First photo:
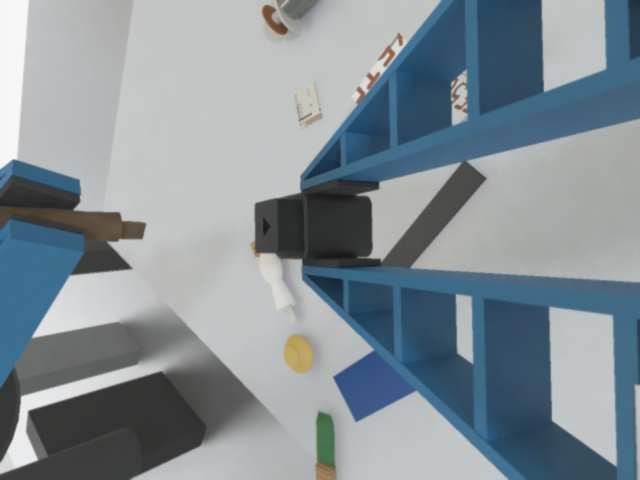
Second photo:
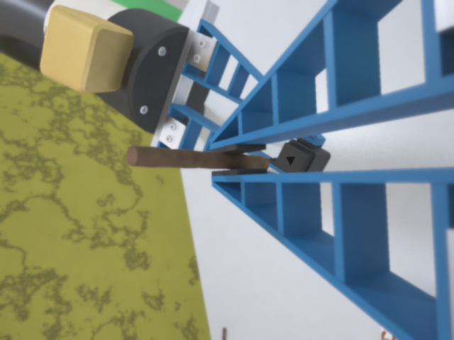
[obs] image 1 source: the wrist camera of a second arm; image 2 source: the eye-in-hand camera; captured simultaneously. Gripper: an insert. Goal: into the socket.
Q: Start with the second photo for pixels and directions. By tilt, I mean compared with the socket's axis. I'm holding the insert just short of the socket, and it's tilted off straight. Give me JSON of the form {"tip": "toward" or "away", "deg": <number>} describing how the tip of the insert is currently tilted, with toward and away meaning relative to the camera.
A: {"tip": "toward", "deg": 8}
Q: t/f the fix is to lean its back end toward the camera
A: true
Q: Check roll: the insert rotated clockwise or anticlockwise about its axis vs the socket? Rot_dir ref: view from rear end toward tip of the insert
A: Anticlockwise
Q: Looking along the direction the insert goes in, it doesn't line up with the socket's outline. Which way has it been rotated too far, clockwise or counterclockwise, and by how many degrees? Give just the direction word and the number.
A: counterclockwise 23
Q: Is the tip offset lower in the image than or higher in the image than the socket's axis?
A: Lower
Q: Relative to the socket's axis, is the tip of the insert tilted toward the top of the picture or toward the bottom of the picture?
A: Down
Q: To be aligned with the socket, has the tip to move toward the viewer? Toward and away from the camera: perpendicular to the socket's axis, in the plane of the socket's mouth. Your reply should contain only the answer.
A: No
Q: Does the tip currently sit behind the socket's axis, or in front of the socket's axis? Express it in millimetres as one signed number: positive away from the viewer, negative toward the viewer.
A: -3
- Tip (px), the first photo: (143, 228)
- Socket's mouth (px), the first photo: (265, 226)
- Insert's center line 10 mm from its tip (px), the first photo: (86, 225)
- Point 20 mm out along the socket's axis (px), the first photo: (171, 226)
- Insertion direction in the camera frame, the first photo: [0.86, -0.01, 0.52]
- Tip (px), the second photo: (266, 163)
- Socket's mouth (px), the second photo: (290, 159)
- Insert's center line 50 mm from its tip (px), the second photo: (142, 156)
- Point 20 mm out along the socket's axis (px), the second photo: (266, 159)
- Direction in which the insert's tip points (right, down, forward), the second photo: [0.72, 0.02, 0.69]
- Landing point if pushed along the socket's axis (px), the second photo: (296, 162)
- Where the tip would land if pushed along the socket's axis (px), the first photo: (260, 228)
